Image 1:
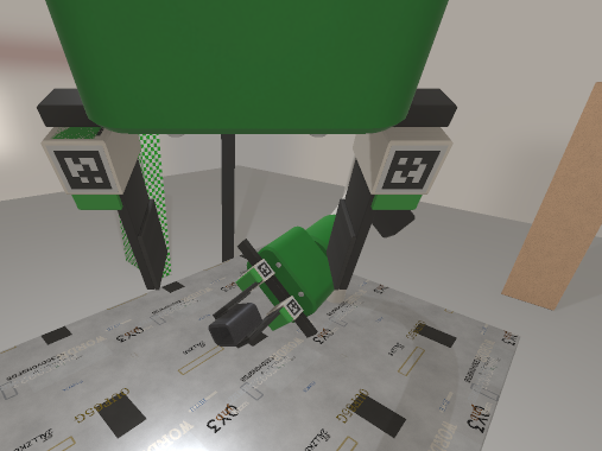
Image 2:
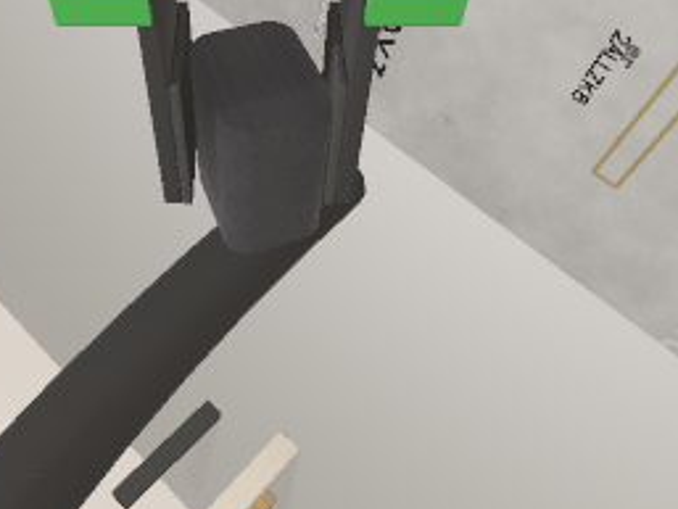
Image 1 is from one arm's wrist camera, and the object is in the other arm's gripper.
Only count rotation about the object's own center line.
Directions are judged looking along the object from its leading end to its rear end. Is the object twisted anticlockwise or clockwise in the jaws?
clockwise
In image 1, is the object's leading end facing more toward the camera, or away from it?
toward
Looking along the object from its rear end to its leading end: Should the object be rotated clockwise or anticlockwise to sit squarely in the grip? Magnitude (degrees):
clockwise, 19°
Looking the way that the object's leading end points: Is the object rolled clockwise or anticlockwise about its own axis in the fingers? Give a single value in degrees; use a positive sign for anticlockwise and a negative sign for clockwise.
19
